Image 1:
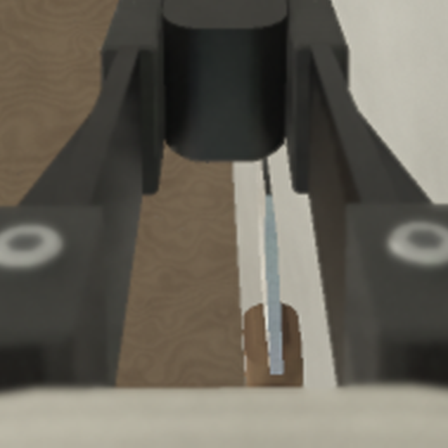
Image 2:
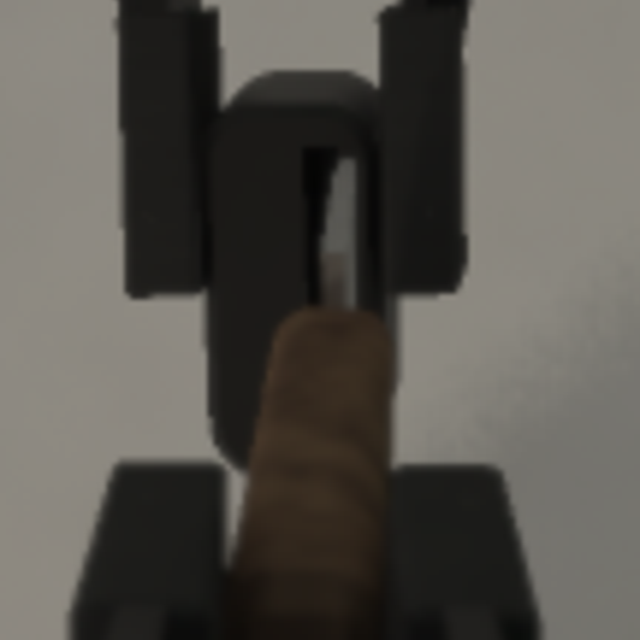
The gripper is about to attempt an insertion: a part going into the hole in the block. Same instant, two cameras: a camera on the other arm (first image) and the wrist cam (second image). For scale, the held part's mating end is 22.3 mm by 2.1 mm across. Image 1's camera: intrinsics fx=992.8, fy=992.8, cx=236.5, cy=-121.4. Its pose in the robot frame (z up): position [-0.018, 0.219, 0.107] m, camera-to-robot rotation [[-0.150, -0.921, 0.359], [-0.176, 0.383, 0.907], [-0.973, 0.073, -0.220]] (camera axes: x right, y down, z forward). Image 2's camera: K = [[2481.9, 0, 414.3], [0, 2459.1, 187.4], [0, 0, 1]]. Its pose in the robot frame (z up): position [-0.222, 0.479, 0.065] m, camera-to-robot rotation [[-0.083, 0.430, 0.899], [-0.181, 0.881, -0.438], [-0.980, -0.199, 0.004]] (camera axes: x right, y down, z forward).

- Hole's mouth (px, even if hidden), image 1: (245, 112)
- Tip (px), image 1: (263, 154)
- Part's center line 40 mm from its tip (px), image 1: (272, 348)
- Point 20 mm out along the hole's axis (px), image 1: (244, 219)
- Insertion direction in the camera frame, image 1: [0.00, -0.96, -0.27]
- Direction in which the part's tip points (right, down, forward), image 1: [-0.05, -0.95, -0.32]
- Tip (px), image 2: (348, 265)
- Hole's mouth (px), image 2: (323, 262)
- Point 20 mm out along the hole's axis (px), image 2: (303, 312)
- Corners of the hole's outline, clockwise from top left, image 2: (302, 147), (337, 146), (344, 376), (309, 376)
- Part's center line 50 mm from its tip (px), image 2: (327, 445)
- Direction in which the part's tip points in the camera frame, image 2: [0.01, -0.25, 0.97]
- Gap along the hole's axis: 7 mm
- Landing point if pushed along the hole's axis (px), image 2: (353, 250)
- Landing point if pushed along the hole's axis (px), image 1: (264, 116)

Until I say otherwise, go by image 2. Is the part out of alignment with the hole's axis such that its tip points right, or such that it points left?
Left

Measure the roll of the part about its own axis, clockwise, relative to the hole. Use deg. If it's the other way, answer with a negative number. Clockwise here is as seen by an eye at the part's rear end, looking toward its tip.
+2

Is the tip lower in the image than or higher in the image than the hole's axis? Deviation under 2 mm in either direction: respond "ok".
ok

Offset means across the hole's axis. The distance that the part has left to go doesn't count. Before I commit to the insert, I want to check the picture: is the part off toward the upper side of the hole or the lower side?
It's off toward the upper side in the picture.

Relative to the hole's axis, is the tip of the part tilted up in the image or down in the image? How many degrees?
Up, 3°

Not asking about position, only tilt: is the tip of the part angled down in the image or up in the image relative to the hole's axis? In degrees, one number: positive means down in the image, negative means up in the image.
-3

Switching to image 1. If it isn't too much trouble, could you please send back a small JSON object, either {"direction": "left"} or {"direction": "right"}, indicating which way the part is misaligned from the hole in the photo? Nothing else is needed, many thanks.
{"direction": "right"}

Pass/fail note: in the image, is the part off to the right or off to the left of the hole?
Off to the right
